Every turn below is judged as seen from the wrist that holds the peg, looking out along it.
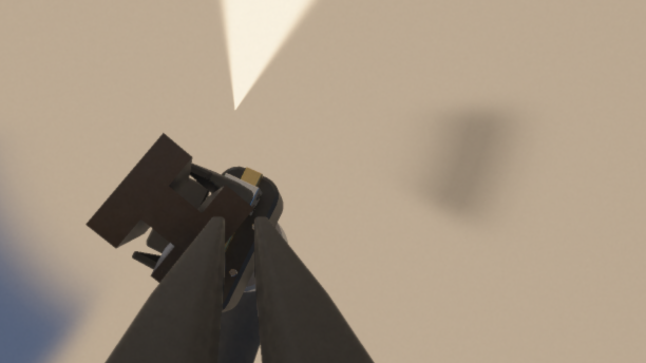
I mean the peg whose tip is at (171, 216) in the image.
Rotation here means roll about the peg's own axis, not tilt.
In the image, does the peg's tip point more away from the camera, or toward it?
toward
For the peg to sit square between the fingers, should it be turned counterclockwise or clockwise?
clockwise
